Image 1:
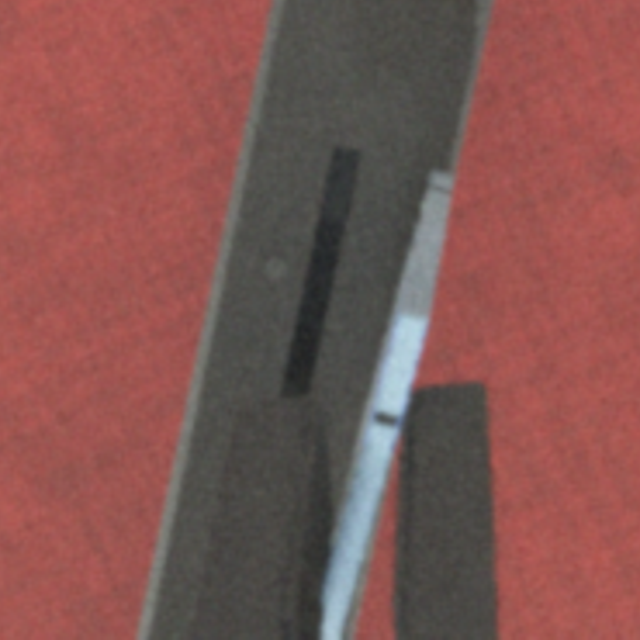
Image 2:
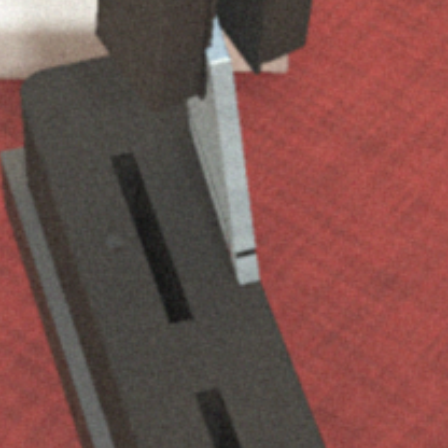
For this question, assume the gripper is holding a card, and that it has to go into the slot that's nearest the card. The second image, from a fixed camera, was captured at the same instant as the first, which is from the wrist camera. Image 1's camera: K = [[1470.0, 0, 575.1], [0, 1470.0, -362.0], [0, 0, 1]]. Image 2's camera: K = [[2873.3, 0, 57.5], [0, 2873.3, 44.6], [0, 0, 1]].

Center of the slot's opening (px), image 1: (320, 273)
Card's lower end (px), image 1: (408, 299)
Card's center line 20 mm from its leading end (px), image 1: (385, 402)
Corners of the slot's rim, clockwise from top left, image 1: (333, 145), (362, 150), (308, 401), (279, 396)
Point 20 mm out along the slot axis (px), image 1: (296, 396)
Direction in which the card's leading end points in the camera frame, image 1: [-0.02, 0.04, 1.00]
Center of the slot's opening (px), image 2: (150, 235)
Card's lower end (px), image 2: (224, 205)
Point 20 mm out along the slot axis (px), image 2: (146, 111)
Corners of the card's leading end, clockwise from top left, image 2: (191, 133), (209, 129), (259, 281), (240, 285)
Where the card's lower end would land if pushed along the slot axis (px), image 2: (224, 218)
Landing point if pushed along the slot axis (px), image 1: (409, 288)
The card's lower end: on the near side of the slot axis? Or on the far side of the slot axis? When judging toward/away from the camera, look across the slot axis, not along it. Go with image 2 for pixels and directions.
Far side
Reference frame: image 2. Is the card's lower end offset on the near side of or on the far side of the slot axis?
Far side
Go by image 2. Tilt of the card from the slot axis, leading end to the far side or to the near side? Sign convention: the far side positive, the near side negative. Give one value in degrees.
-4
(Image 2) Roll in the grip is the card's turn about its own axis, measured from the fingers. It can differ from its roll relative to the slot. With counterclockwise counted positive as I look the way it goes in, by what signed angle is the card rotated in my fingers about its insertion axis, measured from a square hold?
-19°
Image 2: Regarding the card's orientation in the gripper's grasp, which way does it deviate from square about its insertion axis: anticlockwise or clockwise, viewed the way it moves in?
Clockwise
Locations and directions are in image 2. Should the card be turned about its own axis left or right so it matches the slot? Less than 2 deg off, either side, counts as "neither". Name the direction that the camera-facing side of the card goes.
Right
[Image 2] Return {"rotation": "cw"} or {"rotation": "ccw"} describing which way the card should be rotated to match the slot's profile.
{"rotation": "ccw"}
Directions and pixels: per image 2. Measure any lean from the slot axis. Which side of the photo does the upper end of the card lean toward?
The left.
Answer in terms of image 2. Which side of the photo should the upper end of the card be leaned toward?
The right.
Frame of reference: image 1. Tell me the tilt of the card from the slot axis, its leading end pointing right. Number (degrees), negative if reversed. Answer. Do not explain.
4
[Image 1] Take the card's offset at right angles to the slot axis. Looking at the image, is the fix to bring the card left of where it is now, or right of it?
The fix is to bring it left.
